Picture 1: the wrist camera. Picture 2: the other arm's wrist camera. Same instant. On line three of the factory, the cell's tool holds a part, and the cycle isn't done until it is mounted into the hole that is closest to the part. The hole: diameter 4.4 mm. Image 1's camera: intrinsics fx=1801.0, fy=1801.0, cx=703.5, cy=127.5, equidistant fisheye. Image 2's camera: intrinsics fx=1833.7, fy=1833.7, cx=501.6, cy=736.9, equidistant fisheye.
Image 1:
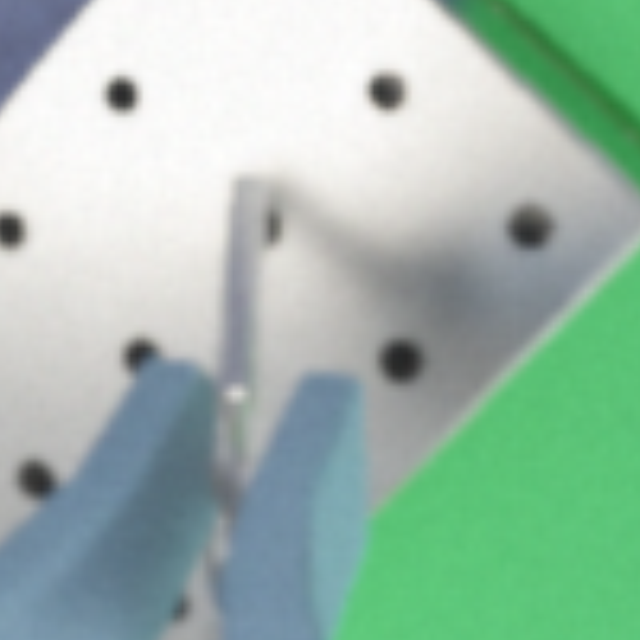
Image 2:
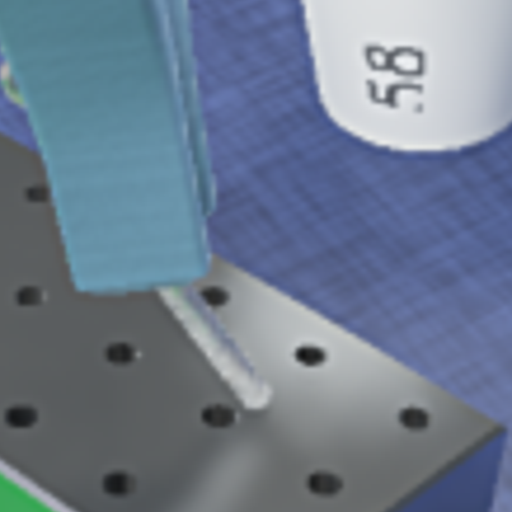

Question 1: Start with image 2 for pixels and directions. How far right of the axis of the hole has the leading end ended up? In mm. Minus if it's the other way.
4.9
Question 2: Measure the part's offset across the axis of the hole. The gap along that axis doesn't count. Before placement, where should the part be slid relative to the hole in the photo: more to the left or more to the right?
It should be slid more to the left.
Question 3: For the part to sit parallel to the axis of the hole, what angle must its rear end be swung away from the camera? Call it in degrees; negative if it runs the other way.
13
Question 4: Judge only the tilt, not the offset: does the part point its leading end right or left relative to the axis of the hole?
right
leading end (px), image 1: (247, 181)
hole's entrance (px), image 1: (259, 229)
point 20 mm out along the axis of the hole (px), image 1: (196, 283)
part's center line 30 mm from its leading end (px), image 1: (234, 433)
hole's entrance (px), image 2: (219, 416)
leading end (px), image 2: (259, 398)
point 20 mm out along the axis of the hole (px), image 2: (227, 288)
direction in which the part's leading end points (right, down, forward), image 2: [0.32, 0.41, 0.85]
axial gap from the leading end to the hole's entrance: 2.9 mm
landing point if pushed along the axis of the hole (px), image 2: (257, 416)
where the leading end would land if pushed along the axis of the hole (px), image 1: (255, 175)
